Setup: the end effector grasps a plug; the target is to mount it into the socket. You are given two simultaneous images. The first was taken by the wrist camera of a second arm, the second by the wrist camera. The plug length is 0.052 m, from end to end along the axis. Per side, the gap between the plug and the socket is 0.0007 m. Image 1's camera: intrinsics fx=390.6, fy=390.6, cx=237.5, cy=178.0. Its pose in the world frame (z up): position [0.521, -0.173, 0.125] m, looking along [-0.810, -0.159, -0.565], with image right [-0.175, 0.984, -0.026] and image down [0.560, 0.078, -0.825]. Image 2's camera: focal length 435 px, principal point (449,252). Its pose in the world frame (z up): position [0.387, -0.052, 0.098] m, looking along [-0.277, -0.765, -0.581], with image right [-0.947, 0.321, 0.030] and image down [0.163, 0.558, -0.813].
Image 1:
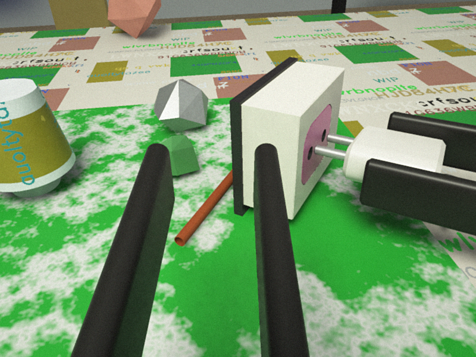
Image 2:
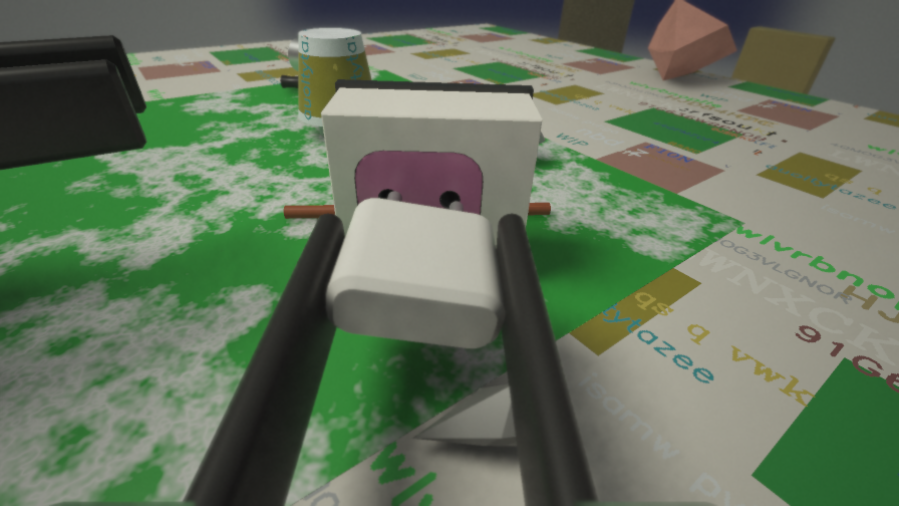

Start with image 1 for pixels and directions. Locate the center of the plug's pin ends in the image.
(321,142)

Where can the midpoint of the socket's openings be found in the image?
(317,144)

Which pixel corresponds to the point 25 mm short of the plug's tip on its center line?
(375,154)

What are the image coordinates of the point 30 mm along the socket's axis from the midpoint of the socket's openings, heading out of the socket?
(382,158)

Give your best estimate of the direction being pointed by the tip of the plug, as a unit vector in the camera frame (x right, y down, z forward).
[-0.88, -0.25, 0.41]

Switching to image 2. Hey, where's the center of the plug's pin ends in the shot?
(426,201)

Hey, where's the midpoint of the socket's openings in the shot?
(419,199)

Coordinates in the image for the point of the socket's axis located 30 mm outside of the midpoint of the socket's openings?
(412,255)

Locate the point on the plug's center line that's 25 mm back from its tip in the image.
(421,248)

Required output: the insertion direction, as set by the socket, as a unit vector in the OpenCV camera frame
[0.00, -0.58, 0.81]

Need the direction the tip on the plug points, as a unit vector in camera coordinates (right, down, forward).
[0.00, -0.58, 0.81]

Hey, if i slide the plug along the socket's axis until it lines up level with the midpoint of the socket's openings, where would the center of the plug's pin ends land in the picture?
(426,199)

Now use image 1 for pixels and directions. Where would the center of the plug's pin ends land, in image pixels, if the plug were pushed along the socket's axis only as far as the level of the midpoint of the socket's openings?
(318,142)

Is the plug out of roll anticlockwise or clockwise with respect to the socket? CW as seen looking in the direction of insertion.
clockwise

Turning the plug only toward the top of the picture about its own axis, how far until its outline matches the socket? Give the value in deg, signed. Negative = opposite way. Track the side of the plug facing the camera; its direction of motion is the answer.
-9

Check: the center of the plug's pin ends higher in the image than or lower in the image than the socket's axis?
higher

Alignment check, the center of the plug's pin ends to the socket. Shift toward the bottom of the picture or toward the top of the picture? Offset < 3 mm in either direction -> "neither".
neither

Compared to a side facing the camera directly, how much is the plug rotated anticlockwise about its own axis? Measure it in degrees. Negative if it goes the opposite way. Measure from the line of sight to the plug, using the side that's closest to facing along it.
21

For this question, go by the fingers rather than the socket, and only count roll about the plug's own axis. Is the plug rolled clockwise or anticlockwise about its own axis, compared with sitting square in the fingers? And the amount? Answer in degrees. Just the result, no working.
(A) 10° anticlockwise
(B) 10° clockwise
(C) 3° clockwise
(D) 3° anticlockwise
B
